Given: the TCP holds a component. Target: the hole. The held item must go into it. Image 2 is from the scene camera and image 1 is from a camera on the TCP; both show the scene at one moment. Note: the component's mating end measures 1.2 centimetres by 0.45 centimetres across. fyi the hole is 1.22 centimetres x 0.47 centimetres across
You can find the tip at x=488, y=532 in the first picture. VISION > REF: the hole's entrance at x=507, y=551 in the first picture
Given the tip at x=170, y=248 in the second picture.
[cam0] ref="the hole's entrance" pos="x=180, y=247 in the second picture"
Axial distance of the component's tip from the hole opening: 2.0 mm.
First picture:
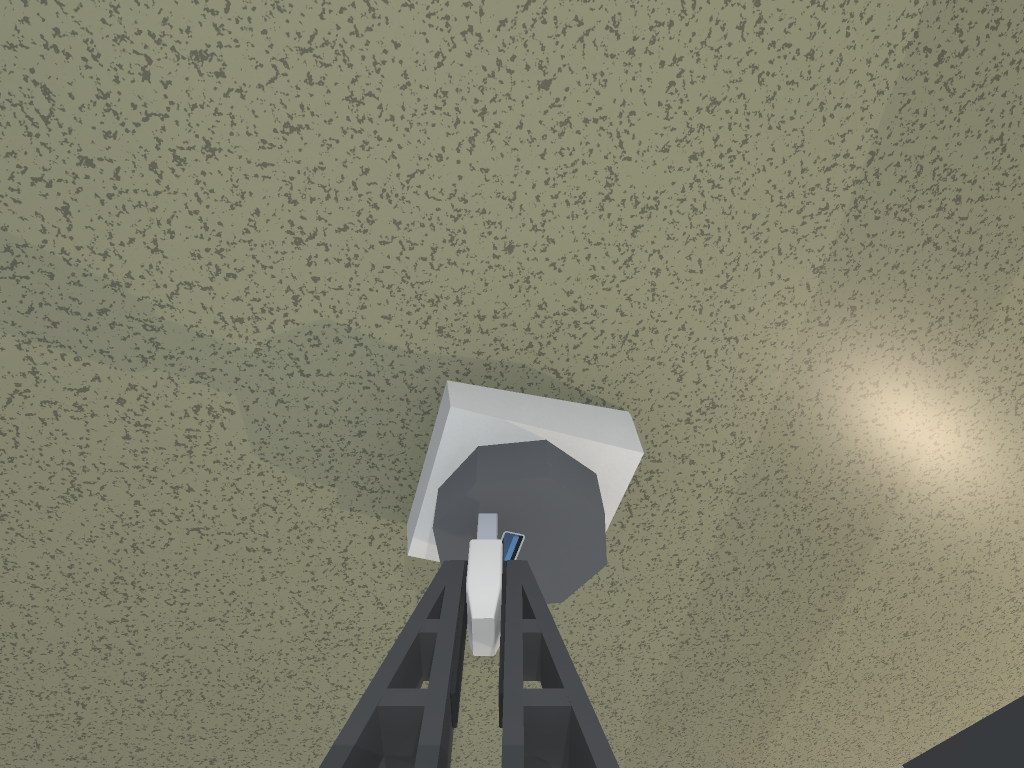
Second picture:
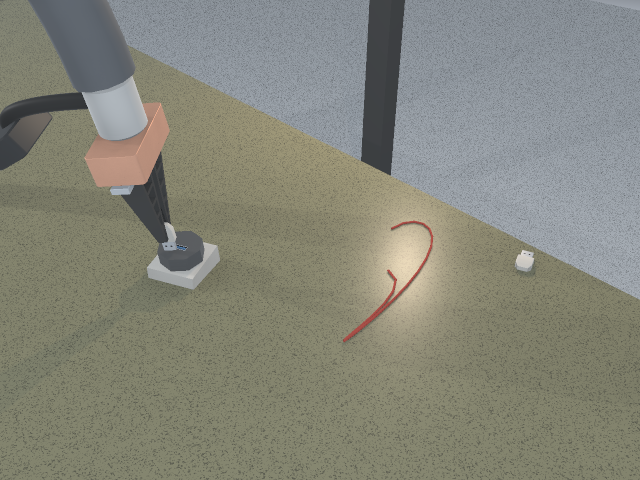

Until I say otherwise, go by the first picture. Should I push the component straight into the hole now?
Not yet. Swing the component's back end 3° to the far side, pivoting on its tip. Twist it 17° clockwise, as seen from its back end. Shift the component 4.8 mm right and 8.1 mm to the far side. Then slide it straight in.
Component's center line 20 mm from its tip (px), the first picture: x=485, y=593
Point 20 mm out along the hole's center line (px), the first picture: x=508, y=615
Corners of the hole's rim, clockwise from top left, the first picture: x=505, y=532, x=523, y=536, x=509, y=570, x=492, y=567
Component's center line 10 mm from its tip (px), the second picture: x=168, y=241
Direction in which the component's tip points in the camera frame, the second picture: [0.10, 0.74, 0.66]
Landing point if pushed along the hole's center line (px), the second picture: x=171, y=250
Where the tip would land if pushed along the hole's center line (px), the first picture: x=488, y=527
